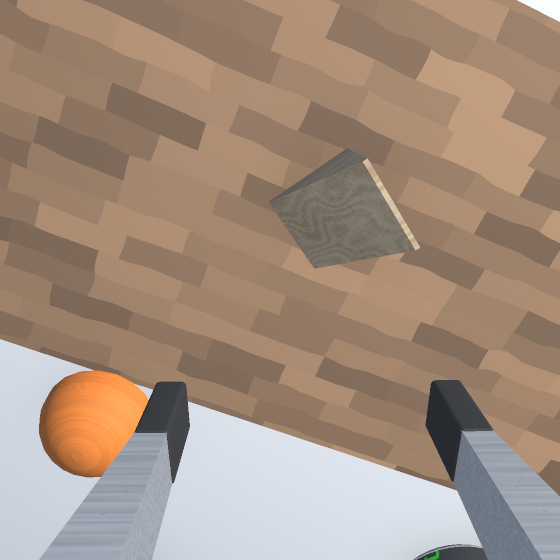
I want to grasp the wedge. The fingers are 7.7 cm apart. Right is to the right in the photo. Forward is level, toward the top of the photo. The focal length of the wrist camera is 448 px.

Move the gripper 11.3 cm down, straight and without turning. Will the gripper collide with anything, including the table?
Yes

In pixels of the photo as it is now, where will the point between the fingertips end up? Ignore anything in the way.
[295, 281]

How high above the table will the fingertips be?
-2.3 cm

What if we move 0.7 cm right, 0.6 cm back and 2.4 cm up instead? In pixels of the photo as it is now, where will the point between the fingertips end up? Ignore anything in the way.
[337, 476]

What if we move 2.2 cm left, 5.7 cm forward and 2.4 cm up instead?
[222, 258]
